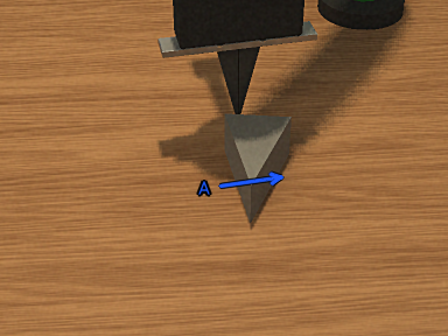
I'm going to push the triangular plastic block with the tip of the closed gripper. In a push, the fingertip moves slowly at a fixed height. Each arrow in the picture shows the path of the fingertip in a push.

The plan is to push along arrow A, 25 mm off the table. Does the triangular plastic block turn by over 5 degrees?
Yes.
